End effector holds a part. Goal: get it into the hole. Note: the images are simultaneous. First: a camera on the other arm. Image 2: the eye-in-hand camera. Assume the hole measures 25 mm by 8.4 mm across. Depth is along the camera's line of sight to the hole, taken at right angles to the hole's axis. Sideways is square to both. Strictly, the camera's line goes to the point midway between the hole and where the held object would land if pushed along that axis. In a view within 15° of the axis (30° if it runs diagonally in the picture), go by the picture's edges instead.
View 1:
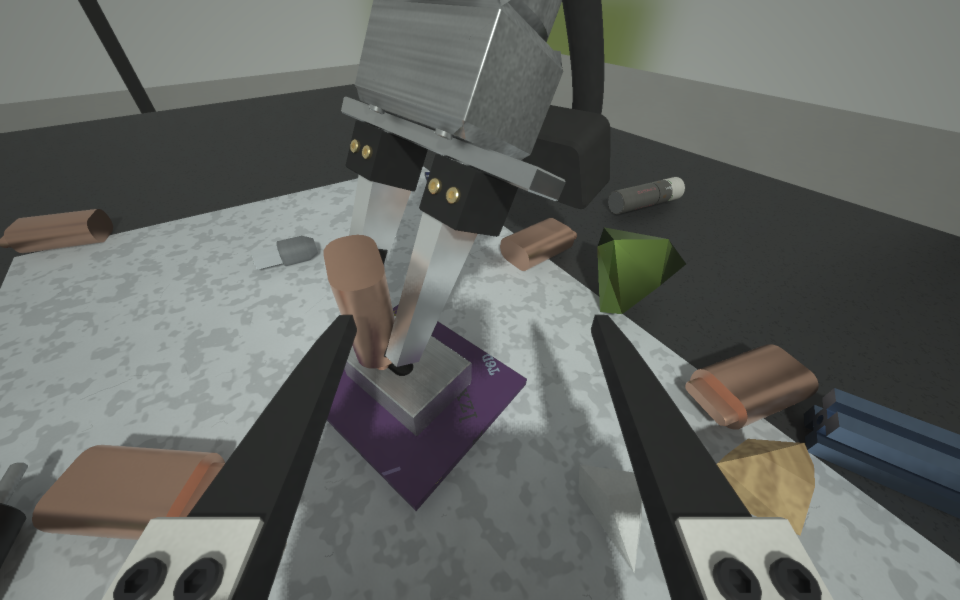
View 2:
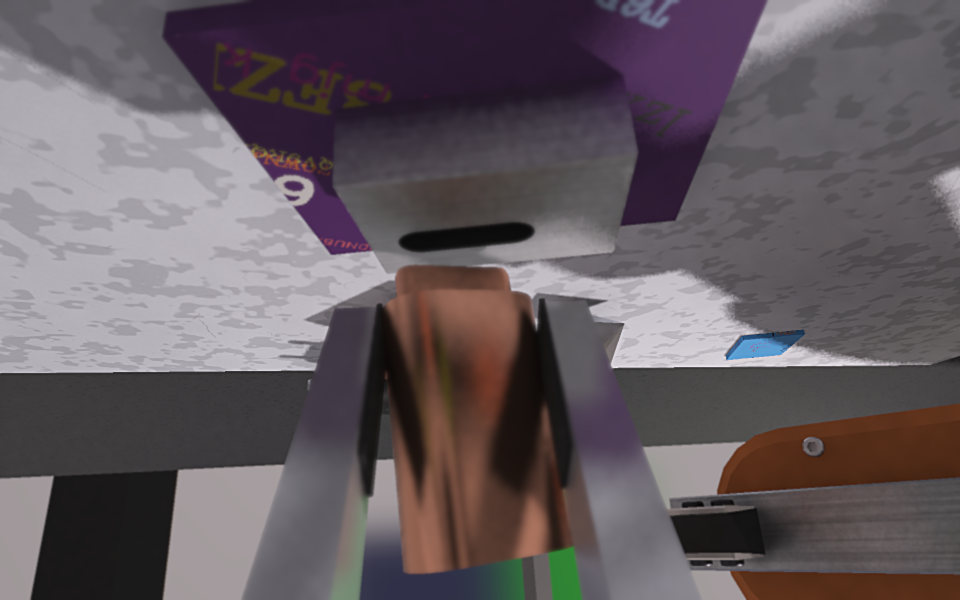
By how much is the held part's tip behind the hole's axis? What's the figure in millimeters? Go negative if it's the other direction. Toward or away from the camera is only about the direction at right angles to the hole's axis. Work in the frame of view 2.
3

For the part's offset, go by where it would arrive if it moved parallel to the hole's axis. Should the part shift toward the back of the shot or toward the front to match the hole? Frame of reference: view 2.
Toward the front

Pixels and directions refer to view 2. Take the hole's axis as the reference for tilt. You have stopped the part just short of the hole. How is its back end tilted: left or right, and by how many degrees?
Right, 4°

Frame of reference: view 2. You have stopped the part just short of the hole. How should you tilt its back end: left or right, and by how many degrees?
Left, 4°

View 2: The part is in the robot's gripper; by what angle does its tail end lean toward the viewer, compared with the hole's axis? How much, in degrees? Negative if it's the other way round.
-3

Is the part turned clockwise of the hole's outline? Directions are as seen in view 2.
Yes.

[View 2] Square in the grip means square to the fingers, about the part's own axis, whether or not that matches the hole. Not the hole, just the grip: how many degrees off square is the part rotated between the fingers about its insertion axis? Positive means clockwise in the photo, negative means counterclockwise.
22°

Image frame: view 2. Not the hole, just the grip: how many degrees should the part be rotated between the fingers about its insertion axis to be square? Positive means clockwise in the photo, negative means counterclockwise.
-22°

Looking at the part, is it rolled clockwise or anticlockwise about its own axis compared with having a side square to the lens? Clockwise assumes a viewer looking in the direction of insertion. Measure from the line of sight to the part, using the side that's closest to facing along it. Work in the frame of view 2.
clockwise
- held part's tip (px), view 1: (378,349)
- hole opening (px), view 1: (390,357)
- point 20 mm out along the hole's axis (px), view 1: (382,325)
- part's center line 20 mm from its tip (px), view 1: (369,318)
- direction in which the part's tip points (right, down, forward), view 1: [-0.04, 0.68, 0.73]
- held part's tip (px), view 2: (453,271)
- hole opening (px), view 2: (466,237)
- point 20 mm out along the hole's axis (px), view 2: (472,342)
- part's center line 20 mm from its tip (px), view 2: (466,378)
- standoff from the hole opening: 5 mm
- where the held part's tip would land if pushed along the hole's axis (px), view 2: (451,245)
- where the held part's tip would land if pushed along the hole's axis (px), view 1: (380,357)
